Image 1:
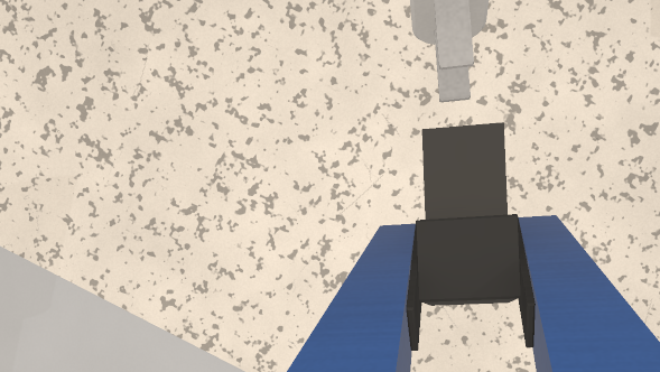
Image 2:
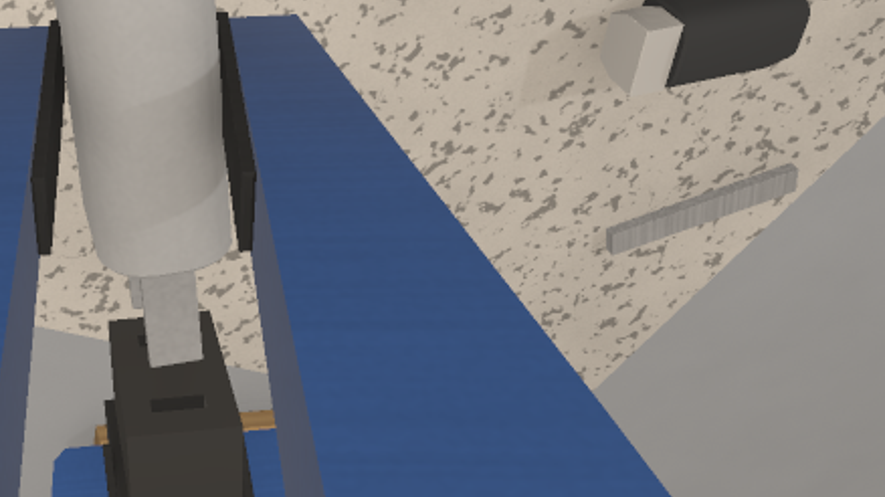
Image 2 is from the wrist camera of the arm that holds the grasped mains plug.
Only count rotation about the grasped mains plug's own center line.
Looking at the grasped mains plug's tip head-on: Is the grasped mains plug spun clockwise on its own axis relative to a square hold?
yes
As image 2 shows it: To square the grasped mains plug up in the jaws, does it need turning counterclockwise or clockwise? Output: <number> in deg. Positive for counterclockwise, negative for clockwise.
-9.4
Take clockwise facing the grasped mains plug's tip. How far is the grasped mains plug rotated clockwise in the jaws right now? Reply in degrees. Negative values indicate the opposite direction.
9.4
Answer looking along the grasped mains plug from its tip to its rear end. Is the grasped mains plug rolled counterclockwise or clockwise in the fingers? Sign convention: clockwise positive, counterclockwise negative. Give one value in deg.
9.4
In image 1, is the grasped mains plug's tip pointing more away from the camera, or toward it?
toward
